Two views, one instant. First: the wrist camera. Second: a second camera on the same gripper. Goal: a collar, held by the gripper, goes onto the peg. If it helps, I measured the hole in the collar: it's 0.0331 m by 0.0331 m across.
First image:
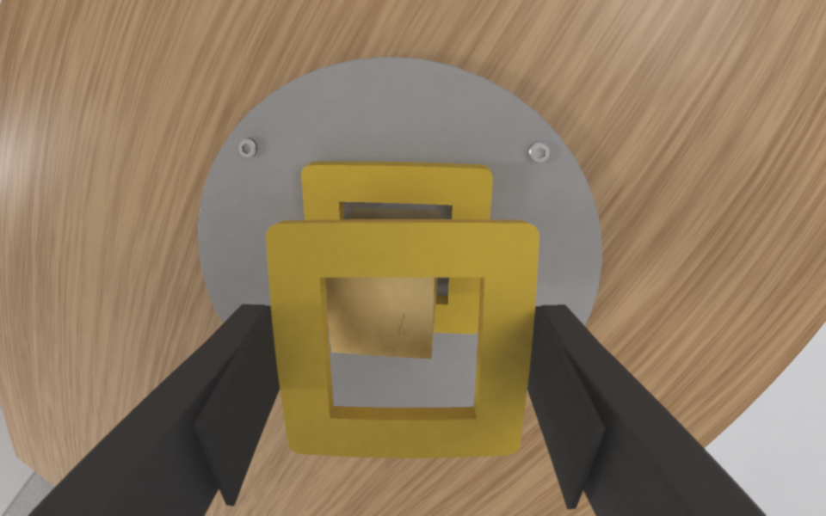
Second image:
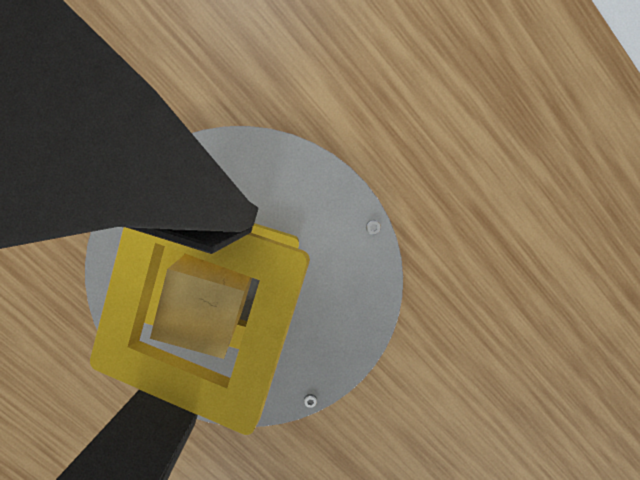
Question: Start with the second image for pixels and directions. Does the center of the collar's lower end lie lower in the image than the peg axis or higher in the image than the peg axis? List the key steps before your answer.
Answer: Leading end at (200, 309), peg at (196, 315)
Gap along the axis ≈ 8.6 mm
Pushed straight on, it lands at (207, 298)
Its miss has a component of 16.2 px toward the top of the picture
Scale that way ≈ 2.86 px/mm
Offset = 16.2 / 2.86 = 5.7 mm
Answer: Higher

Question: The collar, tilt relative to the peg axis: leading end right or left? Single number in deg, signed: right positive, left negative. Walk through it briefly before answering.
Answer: Leading end at (200, 309)
10 mm back along its center line: (182, 319)
If it were straight, that would be at (190, 324)
The difference has a component of 7.3 px left
At about 3.66 px/mm, that's 7.3 / 3.66 = 2.0 mm
Its rear end leans asin(2.0 / 10) = 12° that way, so its leading end points right
Answer: 12

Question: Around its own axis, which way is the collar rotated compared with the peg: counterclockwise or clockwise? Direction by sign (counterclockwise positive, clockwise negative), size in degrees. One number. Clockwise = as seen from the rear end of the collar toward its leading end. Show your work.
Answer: Across its leading end, its midline runs from (122, 279) to (284, 342)
Matched to the peg, that would run from (122, 278) to (284, 343)
So it's rolled about 1° counterclockwise
Answer: 1

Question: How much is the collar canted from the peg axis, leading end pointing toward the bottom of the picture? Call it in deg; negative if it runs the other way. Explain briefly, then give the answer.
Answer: Leading end at (200, 309)
10 mm back along its center line: (182, 319)
If it were straight, that would be at (190, 324)
The difference has a component of 5.0 px toward the top of the picture
At about 3.38 px/mm, that's 5.0 / 3.38 = 1.5 mm
Its rear end leans asin(1.5 / 10) = 9° that way, so its leading end points toward the bottom of the picture
Answer: 9
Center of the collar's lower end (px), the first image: (403, 343)
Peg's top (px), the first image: (378, 313)
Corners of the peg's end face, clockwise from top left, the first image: (322, 262), (434, 267), (431, 359), (331, 352)
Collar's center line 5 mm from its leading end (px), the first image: (402, 352)
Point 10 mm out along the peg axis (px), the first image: (372, 337)
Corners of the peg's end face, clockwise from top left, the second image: (167, 268), (244, 291), (223, 359), (149, 338)
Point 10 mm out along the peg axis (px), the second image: (187, 329)
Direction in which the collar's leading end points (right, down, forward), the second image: [0.18, -0.05, 0.98]
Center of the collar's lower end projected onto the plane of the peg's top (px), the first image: (406, 322)

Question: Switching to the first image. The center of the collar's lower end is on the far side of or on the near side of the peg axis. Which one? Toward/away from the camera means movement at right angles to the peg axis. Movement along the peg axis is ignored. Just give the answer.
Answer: Far side

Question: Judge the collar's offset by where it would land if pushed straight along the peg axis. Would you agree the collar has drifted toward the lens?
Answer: No
